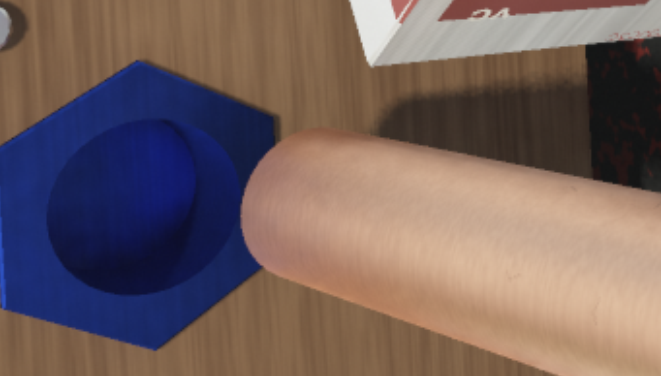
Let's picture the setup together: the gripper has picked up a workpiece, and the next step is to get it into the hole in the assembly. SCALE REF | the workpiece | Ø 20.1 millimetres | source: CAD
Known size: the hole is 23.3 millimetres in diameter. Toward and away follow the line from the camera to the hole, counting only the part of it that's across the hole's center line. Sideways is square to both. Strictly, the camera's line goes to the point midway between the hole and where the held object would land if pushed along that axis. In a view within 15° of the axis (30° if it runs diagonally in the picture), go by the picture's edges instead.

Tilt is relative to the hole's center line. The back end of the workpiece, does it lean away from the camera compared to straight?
Yes

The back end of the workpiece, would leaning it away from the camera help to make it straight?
No

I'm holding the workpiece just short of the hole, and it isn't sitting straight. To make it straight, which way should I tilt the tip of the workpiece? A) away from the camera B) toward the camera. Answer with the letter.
A

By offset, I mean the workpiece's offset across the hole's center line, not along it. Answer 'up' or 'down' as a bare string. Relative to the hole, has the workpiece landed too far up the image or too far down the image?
up

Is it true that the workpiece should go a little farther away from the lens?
No

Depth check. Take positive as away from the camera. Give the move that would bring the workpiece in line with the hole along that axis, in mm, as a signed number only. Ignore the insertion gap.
-14.1
